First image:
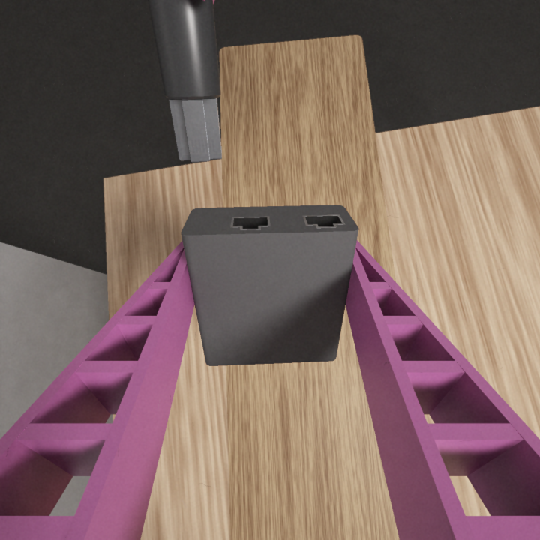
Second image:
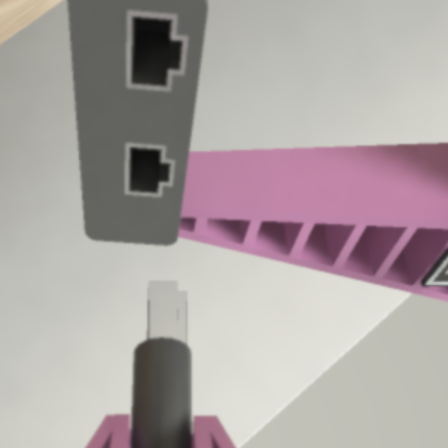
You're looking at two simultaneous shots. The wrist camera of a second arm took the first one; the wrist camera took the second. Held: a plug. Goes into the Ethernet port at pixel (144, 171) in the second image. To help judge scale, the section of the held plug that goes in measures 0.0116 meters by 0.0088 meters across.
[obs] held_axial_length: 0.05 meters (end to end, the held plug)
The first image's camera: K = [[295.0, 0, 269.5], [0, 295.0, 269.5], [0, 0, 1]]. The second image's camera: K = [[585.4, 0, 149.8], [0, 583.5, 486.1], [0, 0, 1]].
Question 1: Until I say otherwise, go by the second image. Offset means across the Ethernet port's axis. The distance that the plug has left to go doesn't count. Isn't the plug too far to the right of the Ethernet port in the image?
Yes

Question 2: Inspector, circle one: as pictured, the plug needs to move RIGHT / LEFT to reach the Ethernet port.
Left

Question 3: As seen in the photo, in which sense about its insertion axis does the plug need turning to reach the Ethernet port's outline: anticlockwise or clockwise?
clockwise

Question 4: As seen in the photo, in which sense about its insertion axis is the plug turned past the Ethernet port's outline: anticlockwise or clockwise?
anticlockwise

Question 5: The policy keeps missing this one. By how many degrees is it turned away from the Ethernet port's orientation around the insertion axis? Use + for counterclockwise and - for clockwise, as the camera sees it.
4.7°

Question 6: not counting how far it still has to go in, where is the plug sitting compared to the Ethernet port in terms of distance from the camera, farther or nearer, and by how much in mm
farther, 13.1 mm

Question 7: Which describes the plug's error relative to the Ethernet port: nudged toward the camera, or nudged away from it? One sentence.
It's nudged away from the camera.
